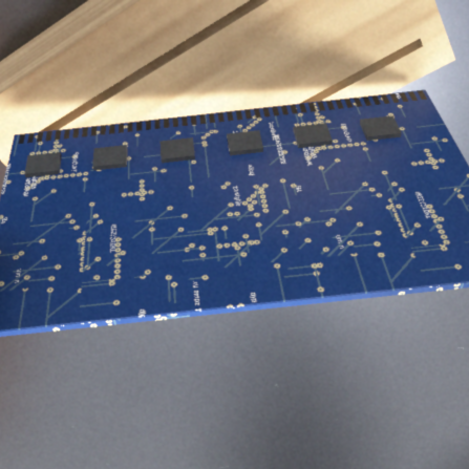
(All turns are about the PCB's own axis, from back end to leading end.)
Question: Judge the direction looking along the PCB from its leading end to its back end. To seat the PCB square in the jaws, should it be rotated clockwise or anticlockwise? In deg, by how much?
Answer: anticlockwise, 5°
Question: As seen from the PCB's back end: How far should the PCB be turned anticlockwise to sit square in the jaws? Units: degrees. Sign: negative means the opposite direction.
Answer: -5
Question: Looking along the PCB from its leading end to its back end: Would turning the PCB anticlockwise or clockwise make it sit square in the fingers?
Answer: anticlockwise
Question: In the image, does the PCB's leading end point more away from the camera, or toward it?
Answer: away
